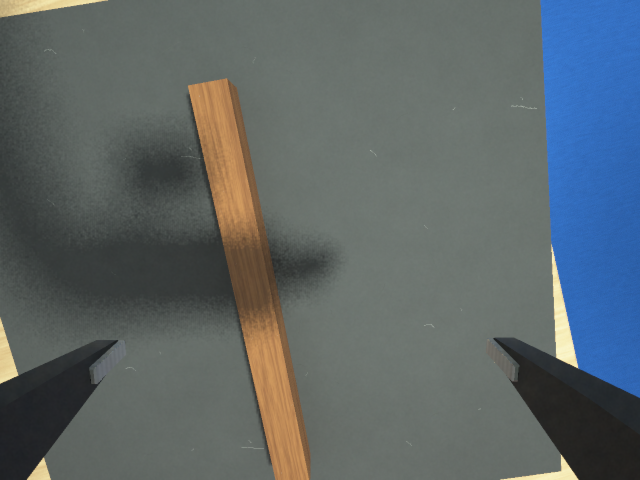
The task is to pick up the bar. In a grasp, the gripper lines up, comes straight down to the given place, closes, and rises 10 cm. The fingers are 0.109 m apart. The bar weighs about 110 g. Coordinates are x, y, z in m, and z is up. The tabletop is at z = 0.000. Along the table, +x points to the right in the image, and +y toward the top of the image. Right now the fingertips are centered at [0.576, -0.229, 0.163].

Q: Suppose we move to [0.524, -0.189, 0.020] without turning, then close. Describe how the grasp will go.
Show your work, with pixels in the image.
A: Open fingertips: [140, 186] and [315, 185]
Their height above the table: 0.020 m
Way in: clear.
The fingers overlap it by 0.010 m from their tips.
Width at the pads: 0.023 m
Once gripped, the pads press on it about 10° from head-on.
Weight: about 110 g
Center of mass: [258, 296], 0.075 m horizontally from the middle of where it's gripped
The pads can hold that.
Answer: It's held firmly, and lifts cleanly.
